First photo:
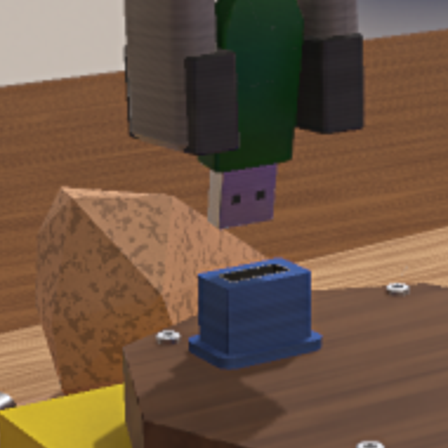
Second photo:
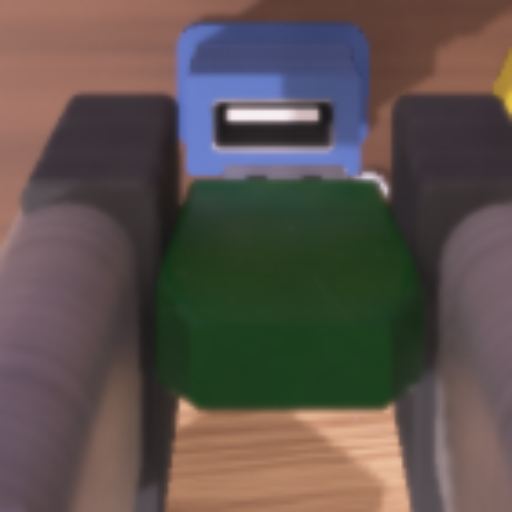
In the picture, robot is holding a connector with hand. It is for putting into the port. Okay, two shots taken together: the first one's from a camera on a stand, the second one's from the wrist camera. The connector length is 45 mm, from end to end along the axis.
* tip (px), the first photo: [240, 221]
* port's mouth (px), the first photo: [254, 272]
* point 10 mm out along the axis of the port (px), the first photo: [253, 221]
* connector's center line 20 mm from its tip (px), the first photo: [247, 120]
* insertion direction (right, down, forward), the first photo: [0.05, 0.94, 0.34]
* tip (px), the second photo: [283, 187]
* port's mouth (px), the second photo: [273, 125]
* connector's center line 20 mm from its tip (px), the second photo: [285, 246]
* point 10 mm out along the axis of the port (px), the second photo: [273, 159]
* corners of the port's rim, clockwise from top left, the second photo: [214, 102], [332, 102], [331, 148], [214, 148]
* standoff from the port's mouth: 10 mm
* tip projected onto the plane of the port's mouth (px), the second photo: [282, 152]
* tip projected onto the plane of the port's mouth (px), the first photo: [240, 269]

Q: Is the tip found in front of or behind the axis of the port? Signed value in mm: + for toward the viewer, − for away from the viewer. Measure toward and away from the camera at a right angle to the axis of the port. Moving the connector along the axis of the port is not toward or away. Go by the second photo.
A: -3

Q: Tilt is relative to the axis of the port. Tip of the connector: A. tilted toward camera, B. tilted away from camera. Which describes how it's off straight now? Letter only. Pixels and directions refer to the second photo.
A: B

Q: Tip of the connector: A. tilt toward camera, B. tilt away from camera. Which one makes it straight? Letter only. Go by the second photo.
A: A

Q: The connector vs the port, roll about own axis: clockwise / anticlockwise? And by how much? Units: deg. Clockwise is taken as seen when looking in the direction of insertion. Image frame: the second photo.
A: 0°

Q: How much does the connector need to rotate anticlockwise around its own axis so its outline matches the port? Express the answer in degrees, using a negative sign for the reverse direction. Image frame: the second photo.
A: 0

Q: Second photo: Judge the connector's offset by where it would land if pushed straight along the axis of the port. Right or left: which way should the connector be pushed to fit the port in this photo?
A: It should be pushed to the left.

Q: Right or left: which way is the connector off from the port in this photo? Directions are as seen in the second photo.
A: It's off to the right.

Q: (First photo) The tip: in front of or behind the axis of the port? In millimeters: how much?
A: behind, 2 mm

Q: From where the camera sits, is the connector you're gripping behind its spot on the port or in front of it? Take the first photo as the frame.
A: Behind
